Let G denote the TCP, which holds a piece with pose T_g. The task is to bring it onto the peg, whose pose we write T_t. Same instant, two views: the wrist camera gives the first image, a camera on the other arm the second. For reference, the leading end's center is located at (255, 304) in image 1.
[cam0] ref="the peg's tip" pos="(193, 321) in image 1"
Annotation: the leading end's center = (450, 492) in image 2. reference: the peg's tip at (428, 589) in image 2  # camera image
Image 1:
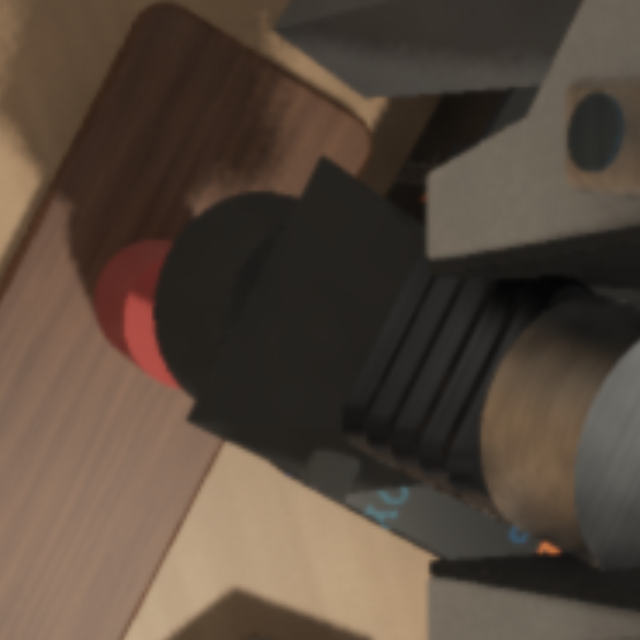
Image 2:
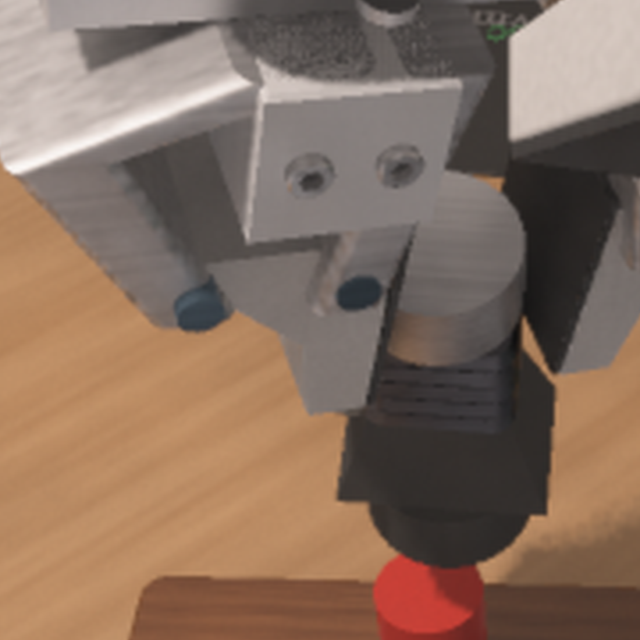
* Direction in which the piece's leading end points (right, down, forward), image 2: [-0.02, 0.45, 0.89]
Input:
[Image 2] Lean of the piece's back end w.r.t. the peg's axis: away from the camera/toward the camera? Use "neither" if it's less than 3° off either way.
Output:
Toward
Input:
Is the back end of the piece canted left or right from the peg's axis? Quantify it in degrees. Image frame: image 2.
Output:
Right, 0.5°
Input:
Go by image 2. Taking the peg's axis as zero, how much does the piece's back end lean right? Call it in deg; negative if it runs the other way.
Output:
0.5
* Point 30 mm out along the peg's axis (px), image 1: (266, 358)
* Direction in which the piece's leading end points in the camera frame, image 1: [-0.60, -0.24, 0.76]
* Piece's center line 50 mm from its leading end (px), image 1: (593, 424)
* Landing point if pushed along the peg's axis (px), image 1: (207, 285)
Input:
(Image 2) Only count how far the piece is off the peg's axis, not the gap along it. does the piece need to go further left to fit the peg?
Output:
yes
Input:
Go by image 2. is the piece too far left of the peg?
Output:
no
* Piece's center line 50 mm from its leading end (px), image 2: (438, 285)
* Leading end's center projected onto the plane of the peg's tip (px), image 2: (458, 586)
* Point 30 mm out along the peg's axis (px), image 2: (413, 447)
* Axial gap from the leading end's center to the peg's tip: 20.6 mm
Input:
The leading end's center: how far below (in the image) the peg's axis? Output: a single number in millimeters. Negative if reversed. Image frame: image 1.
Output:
-4.0
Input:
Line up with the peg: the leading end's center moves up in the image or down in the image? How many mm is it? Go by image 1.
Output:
Down, 4.0 mm
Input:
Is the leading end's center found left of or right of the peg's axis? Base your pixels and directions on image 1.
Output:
Right
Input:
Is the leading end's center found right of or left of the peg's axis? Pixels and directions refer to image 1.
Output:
Right
